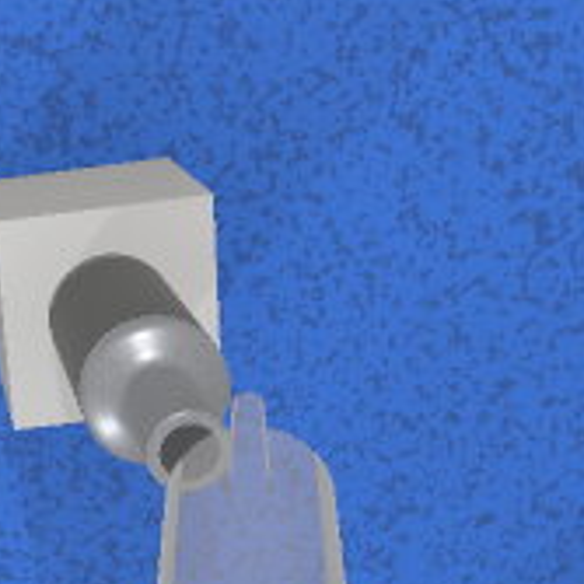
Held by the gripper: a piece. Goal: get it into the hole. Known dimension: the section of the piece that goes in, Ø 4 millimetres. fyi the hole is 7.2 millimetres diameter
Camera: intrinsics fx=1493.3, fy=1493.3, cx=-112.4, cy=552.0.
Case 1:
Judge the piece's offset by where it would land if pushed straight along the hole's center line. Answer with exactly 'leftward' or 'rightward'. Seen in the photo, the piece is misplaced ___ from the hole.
rightward

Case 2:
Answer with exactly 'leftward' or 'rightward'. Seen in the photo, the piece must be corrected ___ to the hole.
leftward

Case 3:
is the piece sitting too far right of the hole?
yes

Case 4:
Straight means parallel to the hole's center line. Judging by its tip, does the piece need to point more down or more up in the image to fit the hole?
down

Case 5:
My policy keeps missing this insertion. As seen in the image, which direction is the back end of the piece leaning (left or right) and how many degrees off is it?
Left, 12 degrees

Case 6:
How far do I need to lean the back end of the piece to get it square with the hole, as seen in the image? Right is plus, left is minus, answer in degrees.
12°

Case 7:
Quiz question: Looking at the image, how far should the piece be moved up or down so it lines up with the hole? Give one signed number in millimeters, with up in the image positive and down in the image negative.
-11.8 mm

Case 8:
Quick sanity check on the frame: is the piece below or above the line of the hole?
Above

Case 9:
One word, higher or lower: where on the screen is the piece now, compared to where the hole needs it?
higher
